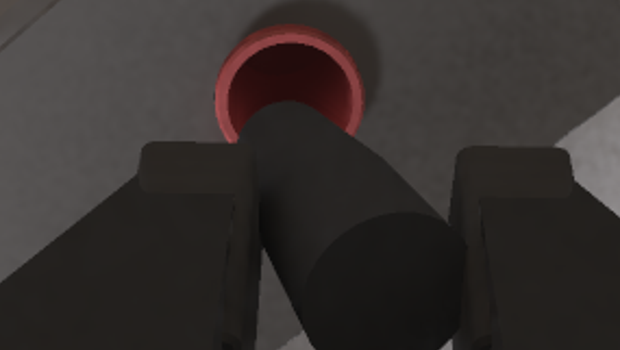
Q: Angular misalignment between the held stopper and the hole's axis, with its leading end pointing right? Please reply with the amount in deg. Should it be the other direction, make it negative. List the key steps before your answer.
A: Leading end at (284, 148)
30 mm back along its center line: (380, 282)
If it were straight, that would be at (303, 288)
The difference has a component of 77.5 px right
At about 12.65 px/mm, that's 77.5 / 12.65 = 6.1 mm
Its rear end leans asin(6.1 / 30) = 12° that way, so its leading end points left
Answer: -12
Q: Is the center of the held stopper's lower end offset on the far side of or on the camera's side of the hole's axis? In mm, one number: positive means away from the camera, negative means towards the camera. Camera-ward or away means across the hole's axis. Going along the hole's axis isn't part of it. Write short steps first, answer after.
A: Leading end at (284, 148), hole at (290, 103)
Gap along the axis ≈ 10.5 mm
Pushed straight in, it lands at (280, 114)
Its miss has a component of 8.8 px away from the camera
Scale that way ≈ 8.49 px/mm
Offset = 8.8 / 8.49 = 1.0 mm
Answer: 1.0
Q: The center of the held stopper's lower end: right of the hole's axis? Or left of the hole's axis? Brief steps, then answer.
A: Leading end at (284, 148), hole at (290, 103)
Gap along the axis ≈ 10.5 mm
Pushed straight in, it lands at (280, 114)
Its miss has a component of 12.1 px left
Scale that way ≈ 8.97 px/mm
Offset = 12.1 / 8.97 = 1.3 mm
Answer: Left
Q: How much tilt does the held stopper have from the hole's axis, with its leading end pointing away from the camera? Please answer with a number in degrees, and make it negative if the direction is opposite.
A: -2
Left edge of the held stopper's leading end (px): (236, 159)
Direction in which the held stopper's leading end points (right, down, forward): [-0.32, -0.42, 0.85]
